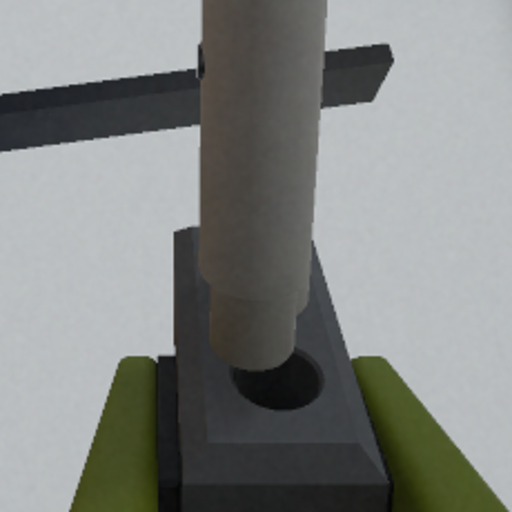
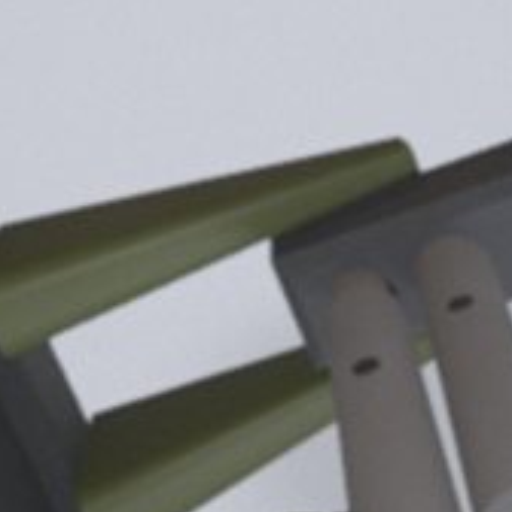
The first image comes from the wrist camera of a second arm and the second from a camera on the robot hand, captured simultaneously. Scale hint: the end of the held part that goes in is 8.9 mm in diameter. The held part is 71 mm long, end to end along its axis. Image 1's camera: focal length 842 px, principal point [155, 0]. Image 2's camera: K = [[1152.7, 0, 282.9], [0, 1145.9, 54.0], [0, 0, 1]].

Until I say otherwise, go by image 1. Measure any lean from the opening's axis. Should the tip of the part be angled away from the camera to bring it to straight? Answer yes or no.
yes
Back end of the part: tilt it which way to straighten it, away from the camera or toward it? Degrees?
Toward the camera, 2°
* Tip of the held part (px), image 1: [251, 342]
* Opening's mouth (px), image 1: [276, 374]
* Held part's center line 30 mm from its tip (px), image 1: [259, 75]
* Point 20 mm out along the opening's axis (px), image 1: [285, 210]
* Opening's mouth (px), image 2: [365, 301]
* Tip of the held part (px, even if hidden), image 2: [360, 297]
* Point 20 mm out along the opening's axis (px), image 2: [374, 367]
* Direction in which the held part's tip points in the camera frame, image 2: [-0.02, -0.21, 0.98]
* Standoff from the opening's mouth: 4.1 mm
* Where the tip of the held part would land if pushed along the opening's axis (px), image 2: [358, 285]
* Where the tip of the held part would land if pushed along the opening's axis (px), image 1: [250, 374]
